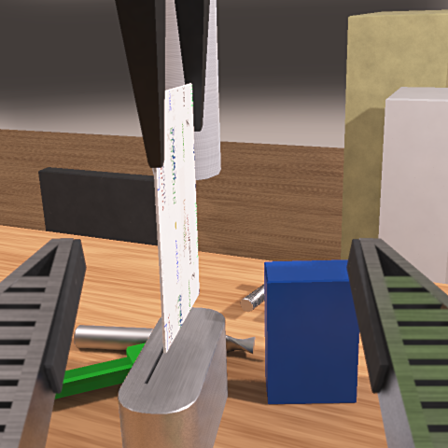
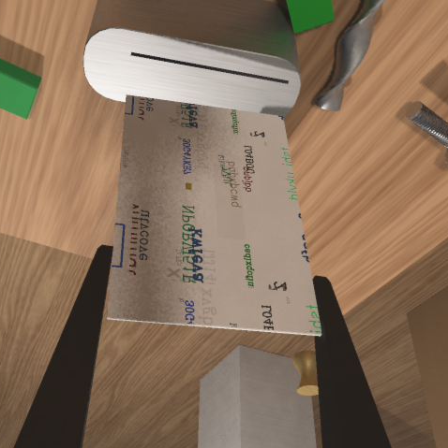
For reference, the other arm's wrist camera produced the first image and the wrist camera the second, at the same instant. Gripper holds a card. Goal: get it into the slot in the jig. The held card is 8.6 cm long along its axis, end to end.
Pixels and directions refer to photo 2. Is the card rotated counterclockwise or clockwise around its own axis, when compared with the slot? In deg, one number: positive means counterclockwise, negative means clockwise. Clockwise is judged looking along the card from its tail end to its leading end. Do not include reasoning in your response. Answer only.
0
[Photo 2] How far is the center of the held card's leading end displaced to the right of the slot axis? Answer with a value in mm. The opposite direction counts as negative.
-1
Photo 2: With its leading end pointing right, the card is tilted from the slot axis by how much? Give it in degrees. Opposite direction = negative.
-3
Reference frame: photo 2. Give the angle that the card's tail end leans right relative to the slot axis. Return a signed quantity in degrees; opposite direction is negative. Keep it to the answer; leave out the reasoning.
3
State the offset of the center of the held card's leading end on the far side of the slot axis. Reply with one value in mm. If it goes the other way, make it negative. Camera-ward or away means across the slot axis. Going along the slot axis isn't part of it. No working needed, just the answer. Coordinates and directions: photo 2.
7
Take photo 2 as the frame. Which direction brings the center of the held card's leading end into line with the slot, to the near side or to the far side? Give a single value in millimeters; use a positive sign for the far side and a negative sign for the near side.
-7
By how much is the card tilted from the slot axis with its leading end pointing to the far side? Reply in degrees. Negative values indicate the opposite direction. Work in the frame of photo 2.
0
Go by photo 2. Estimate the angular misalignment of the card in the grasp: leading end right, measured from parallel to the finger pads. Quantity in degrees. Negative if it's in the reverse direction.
-3
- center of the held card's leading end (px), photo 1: (183, 320)
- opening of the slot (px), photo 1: (165, 344)
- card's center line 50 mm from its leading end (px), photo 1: (177, 191)
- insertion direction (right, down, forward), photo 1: [0.03, 0.95, 0.32]
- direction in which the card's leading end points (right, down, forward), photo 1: [0.03, 0.96, 0.27]
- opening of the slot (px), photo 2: (211, 68)
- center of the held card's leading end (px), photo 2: (205, 106)
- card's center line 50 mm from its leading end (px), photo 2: (211, 217)
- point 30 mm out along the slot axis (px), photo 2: (209, 125)
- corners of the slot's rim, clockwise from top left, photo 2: (134, 52), (286, 80), (284, 83), (134, 55)
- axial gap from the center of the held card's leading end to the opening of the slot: 11 mm
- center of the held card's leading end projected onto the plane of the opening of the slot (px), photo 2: (206, 87)
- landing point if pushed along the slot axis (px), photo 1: (184, 345)
